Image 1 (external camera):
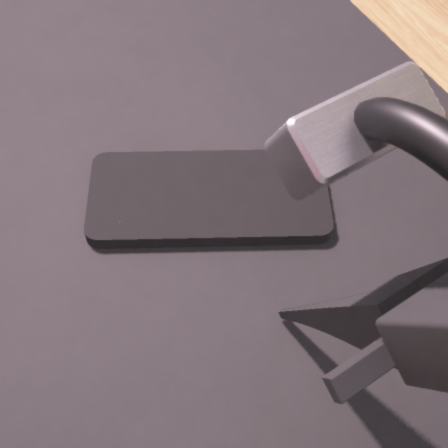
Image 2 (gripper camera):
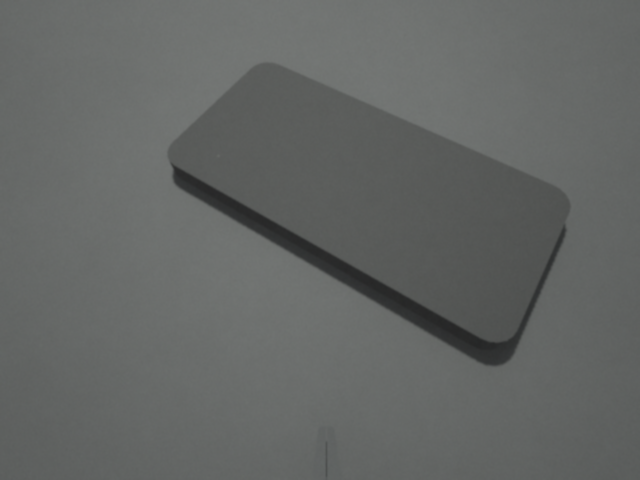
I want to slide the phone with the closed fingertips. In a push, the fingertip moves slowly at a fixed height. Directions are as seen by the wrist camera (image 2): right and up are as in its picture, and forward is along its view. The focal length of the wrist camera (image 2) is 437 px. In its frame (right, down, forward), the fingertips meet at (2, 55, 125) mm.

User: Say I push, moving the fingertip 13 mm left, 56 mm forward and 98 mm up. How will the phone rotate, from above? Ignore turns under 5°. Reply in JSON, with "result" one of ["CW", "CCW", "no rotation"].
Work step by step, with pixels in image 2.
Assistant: The push goes from (326, 431) to (293, 135).
In image 2, it goes mostly up.
The center of mass is at (359, 181).
The push's line passes left of the center of mass.
Pushing up, left of the center of mass, turns it clockwise.
Answer: {"result": "CW"}

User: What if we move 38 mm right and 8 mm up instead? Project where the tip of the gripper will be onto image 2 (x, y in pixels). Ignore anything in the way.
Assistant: (460, 404)

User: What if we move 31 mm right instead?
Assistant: (434, 431)

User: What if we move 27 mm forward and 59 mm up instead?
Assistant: (325, 228)
